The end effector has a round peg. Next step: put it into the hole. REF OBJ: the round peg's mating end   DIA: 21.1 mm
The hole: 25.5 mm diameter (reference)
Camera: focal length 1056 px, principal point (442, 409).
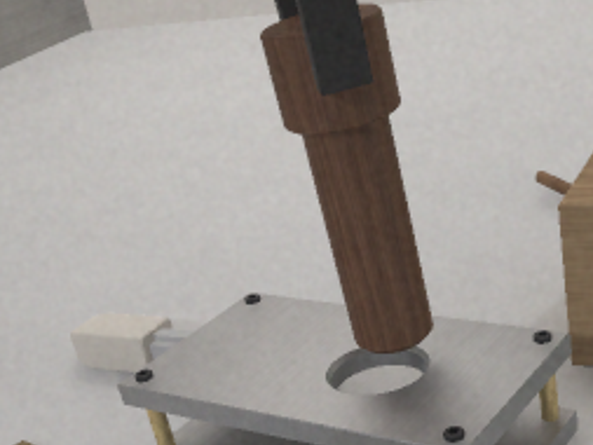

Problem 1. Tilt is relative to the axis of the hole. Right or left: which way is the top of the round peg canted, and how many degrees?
Left, 3 degrees
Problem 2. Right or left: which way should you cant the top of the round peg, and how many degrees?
Right, 3 degrees
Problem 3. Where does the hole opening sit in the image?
(377, 367)
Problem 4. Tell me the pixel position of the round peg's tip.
(395, 337)
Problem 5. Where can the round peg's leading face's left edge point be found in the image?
(364, 345)
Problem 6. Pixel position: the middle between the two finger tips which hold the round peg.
(329, 72)
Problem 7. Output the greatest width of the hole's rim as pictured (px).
95 px
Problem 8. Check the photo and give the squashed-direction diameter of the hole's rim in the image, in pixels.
45 px
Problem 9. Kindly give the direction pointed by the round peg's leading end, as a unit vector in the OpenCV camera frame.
[0.18, 0.84, 0.51]
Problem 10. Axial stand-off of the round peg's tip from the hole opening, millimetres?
7.4 mm
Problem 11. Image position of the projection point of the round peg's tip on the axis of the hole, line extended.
(373, 343)
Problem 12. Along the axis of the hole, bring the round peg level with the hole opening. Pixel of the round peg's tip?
(400, 362)
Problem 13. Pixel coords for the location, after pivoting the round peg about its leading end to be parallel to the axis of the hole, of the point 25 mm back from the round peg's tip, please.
(379, 250)
